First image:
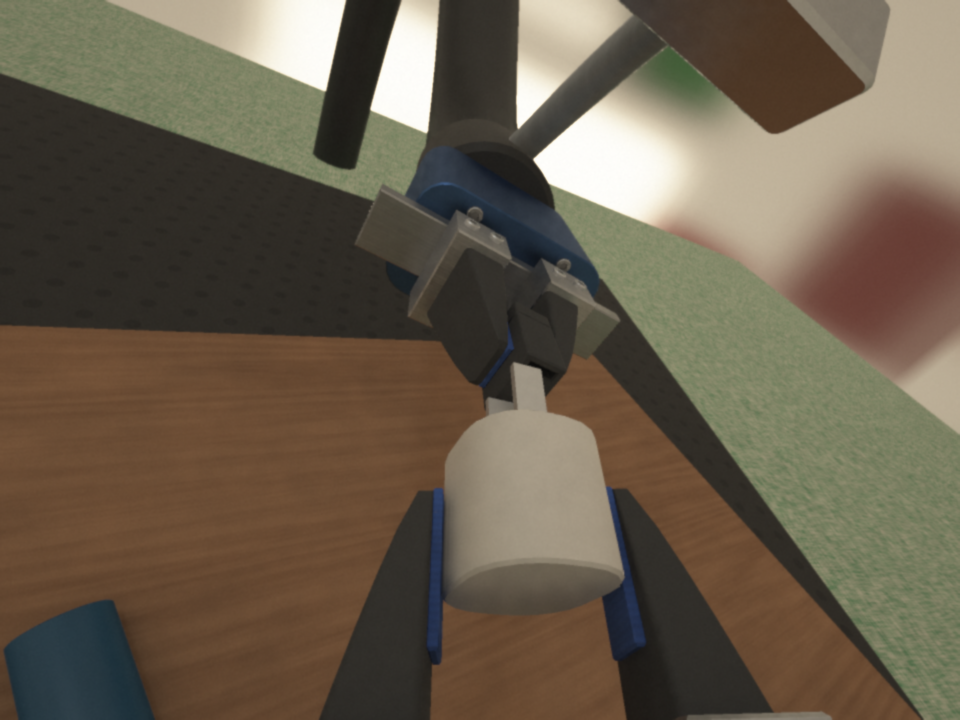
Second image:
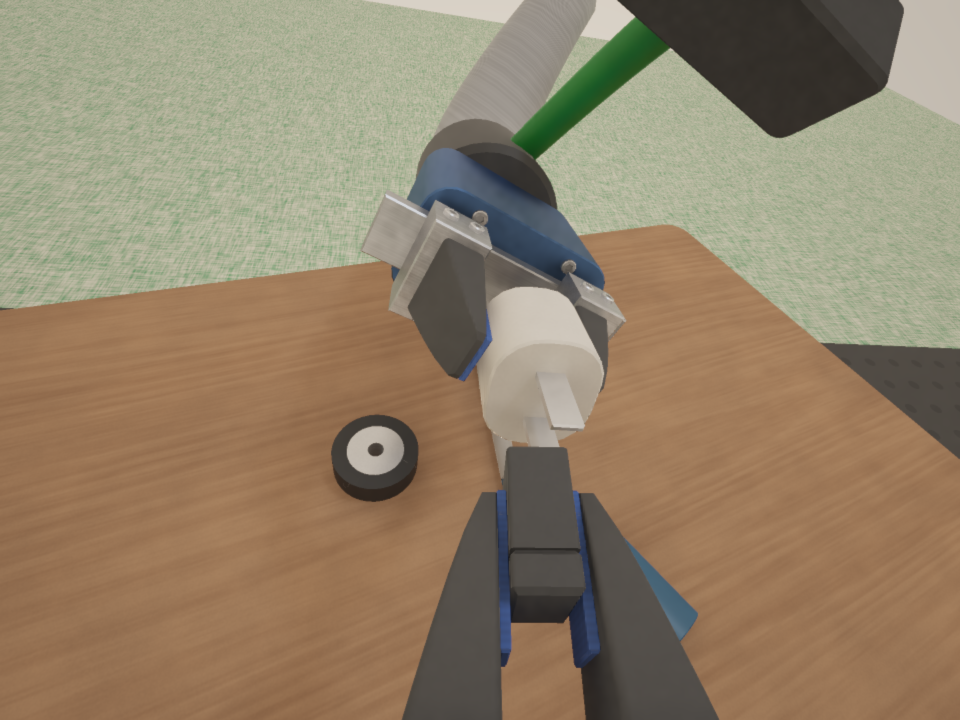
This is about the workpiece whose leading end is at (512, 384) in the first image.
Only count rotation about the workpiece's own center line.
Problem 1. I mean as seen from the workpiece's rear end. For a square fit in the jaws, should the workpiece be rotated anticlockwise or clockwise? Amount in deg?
21° anticlockwise
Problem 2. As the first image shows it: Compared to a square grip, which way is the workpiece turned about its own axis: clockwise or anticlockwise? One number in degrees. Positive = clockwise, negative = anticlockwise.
21
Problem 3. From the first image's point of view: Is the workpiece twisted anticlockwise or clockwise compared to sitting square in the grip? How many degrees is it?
21° clockwise
